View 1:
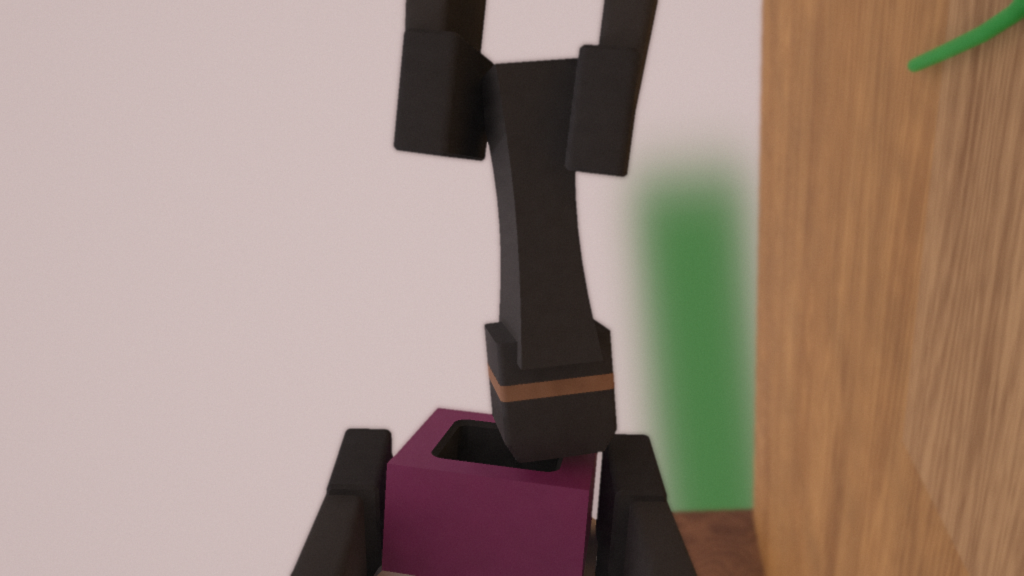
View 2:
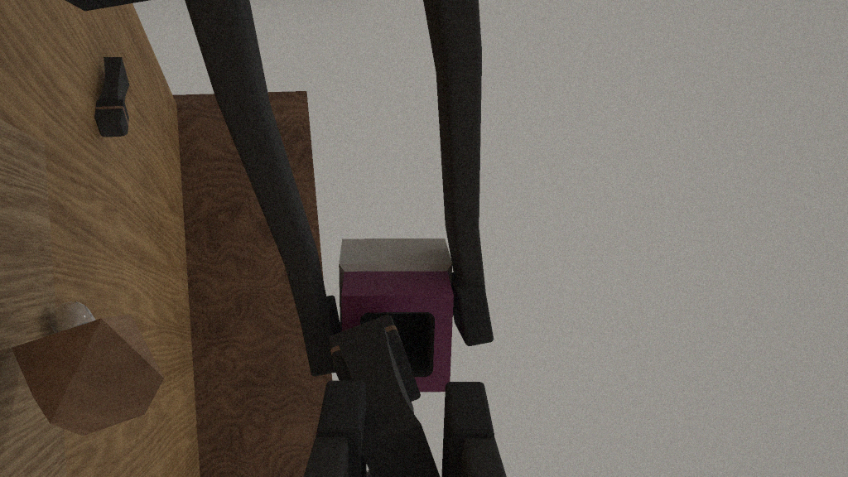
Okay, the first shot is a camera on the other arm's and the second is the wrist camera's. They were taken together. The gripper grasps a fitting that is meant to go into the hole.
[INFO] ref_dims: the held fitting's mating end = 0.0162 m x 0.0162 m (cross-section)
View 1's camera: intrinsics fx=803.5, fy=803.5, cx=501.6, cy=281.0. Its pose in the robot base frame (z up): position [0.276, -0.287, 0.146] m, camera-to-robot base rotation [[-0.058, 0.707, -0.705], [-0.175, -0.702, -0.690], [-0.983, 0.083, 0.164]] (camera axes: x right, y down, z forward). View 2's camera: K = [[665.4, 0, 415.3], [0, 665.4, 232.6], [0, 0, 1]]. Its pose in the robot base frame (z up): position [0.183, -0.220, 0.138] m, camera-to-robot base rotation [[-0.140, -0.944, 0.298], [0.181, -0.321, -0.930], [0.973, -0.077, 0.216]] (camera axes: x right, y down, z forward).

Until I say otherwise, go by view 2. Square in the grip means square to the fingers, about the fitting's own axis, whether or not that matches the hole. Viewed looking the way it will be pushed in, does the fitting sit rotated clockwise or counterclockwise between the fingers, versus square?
counterclockwise
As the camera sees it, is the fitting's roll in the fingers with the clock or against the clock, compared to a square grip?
against the clock
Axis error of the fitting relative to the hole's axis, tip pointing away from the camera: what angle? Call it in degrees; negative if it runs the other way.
1
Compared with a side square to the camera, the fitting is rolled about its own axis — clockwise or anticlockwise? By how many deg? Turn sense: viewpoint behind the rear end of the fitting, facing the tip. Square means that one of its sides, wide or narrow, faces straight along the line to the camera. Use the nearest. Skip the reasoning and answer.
3° anticlockwise
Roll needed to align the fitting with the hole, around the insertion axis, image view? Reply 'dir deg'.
cw 18
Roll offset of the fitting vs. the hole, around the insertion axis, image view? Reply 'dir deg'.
ccw 18
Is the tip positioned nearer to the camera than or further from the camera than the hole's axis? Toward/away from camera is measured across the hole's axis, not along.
Nearer
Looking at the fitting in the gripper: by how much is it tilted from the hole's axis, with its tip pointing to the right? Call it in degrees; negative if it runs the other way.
-9
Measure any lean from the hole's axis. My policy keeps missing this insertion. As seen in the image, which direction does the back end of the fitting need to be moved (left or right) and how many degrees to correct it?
Left, 9 degrees
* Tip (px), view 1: x=553, y=443
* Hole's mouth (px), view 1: x=503, y=443
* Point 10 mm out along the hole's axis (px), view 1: x=508, y=379
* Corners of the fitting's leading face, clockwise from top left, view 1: x=505, y=435, x=584, y=424, x=605, y=451, x=518, y=463
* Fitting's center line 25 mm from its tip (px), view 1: x=540, y=278
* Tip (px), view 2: x=367, y=346
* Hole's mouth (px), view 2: x=397, y=345
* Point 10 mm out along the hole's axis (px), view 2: x=398, y=365
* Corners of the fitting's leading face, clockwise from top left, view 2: x=335, y=333, x=383, y=315, x=398, y=357, x=351, y=375
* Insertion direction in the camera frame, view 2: [-0.06, -0.33, 0.94]
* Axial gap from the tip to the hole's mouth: 1.3 mm
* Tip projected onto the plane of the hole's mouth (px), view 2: x=367, y=343
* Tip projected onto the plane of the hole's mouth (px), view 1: x=552, y=451
